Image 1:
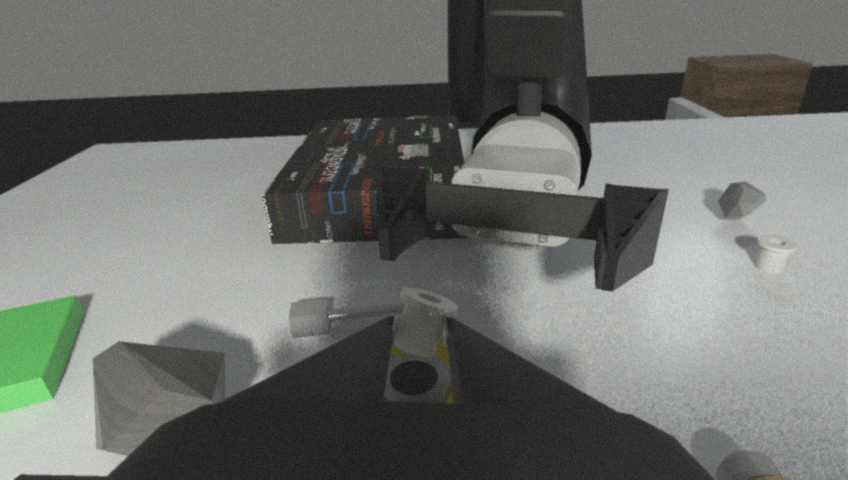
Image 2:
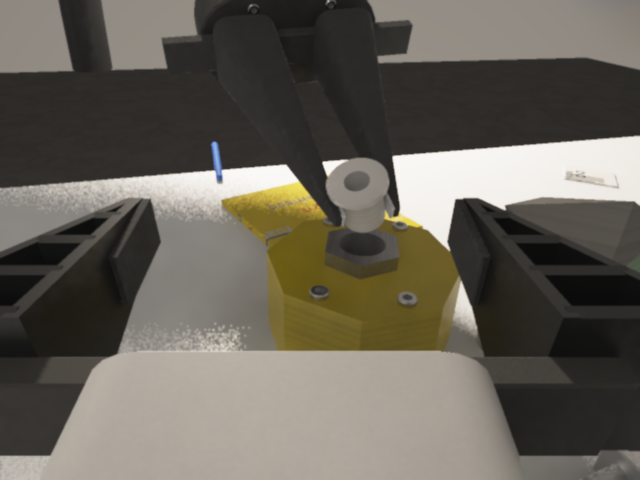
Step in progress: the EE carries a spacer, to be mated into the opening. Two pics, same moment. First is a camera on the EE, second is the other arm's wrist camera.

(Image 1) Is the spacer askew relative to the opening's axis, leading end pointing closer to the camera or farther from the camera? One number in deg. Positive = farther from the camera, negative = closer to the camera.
-20
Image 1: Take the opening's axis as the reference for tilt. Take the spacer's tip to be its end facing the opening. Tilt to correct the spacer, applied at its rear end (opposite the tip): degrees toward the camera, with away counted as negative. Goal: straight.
20°
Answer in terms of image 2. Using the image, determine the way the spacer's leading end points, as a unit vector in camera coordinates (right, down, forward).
[0.21, 0.56, 0.80]
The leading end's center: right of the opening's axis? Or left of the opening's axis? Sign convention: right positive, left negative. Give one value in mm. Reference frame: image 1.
+1
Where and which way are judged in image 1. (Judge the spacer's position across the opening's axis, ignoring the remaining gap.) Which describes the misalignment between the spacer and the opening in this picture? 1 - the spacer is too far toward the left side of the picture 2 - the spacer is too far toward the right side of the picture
2
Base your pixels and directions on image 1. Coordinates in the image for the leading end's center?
(413, 347)
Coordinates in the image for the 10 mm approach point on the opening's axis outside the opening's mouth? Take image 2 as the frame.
(364, 219)
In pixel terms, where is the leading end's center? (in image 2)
(364, 215)
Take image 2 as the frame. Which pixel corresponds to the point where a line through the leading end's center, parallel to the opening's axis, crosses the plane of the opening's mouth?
(361, 245)
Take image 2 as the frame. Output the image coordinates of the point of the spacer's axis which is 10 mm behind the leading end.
(360, 196)
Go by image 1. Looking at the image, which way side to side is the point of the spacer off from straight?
Left
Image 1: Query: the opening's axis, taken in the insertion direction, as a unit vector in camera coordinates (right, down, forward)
[0.04, 0.88, 0.47]
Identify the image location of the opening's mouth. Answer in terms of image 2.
(362, 243)
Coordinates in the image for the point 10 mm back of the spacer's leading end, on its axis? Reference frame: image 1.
(422, 319)
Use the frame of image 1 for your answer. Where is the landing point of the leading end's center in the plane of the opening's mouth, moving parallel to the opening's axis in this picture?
(415, 374)
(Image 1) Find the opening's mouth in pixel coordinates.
(413, 377)
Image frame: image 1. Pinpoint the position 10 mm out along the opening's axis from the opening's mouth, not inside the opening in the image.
(412, 354)
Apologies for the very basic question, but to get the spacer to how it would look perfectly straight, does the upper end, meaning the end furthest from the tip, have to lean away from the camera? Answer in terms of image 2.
Yes
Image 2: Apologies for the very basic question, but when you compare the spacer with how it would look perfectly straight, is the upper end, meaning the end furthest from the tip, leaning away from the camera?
No
